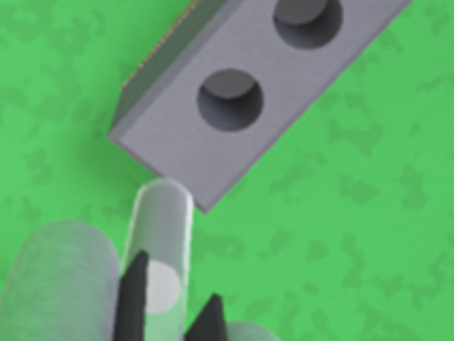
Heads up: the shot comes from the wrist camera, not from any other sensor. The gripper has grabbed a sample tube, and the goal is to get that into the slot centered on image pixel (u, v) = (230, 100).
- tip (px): [164, 201]
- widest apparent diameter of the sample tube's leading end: 51 px
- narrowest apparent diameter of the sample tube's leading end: 46 px
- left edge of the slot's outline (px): [196, 99]
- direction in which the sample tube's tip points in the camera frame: [0.06, -0.27, 0.96]
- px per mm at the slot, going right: 5.8
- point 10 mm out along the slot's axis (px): [231, 121]
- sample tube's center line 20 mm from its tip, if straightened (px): [155, 273]
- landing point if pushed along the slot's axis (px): [170, 145]
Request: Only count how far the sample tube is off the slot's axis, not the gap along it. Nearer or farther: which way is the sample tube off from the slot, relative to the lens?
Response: Farther
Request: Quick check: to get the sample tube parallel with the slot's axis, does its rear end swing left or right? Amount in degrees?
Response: 1° right
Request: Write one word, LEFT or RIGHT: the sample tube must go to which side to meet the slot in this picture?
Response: RIGHT
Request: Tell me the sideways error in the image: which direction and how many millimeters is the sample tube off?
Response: Left, 10 mm
